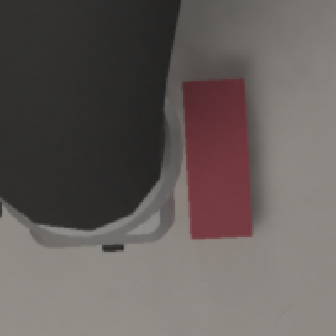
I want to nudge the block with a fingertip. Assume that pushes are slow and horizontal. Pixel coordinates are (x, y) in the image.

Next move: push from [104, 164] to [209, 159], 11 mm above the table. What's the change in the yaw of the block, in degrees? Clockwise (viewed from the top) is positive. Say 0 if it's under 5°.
0
